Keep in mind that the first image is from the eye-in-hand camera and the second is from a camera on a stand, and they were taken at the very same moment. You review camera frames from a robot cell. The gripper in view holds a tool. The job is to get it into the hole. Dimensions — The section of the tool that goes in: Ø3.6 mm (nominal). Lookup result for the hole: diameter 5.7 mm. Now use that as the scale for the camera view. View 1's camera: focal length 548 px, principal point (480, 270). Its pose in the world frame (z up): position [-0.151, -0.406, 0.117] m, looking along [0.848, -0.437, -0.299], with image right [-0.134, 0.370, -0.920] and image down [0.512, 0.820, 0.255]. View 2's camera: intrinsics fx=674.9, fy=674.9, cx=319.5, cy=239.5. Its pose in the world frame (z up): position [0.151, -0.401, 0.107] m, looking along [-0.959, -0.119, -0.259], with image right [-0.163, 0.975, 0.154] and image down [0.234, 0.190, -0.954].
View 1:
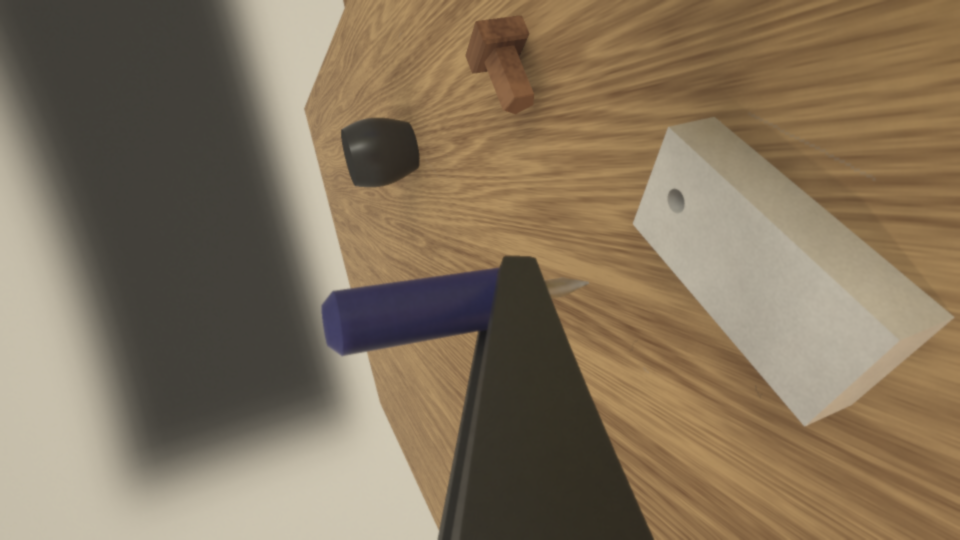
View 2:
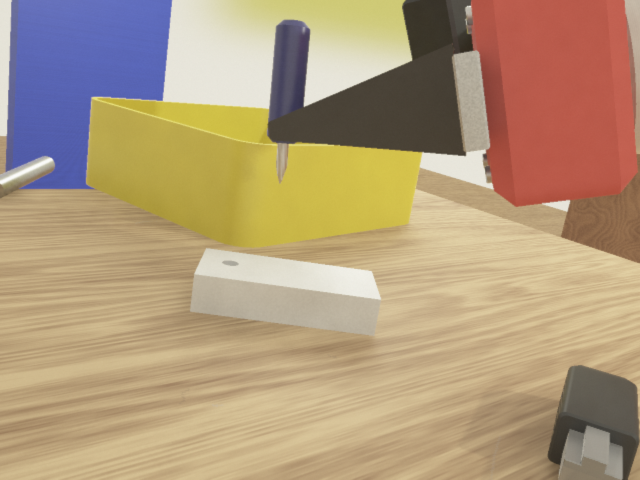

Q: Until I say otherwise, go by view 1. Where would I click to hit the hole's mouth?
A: (675, 201)

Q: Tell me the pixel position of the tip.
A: (588, 282)

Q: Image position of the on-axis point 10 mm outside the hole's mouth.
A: (638, 211)

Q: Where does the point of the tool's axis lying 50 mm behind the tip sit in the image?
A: (328, 324)

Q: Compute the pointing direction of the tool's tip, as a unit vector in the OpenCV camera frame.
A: [0.93, -0.13, 0.36]

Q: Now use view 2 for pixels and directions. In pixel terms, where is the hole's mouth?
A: (230, 263)

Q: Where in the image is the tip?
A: (280, 183)

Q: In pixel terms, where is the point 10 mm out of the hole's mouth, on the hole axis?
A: (234, 234)

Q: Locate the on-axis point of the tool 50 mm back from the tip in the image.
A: (293, 23)

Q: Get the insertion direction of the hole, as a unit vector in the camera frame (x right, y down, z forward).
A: [-0.15, 0.95, 0.26]

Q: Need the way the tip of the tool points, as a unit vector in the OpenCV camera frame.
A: [-0.09, 0.99, 0.14]

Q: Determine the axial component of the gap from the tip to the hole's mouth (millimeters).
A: 29.8 mm

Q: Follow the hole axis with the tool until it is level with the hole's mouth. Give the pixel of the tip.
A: (267, 270)

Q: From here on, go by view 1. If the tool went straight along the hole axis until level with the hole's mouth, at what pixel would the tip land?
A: (708, 246)

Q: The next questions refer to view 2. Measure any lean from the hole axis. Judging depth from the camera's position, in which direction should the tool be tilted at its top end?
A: Toward the camera's position

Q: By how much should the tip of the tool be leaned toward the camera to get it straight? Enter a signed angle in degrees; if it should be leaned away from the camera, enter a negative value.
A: -7°

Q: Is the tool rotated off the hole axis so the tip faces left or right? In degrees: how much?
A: right, 3 degrees

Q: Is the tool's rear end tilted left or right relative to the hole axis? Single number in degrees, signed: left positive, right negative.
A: +3

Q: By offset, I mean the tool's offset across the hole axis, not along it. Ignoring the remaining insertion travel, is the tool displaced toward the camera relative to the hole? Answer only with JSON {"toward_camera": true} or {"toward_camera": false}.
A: {"toward_camera": true}

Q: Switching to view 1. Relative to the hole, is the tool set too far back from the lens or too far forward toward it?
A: Too far forward toward the lens, 5.9 mm.

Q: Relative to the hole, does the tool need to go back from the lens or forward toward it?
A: Back from the lens, 5.9 mm.
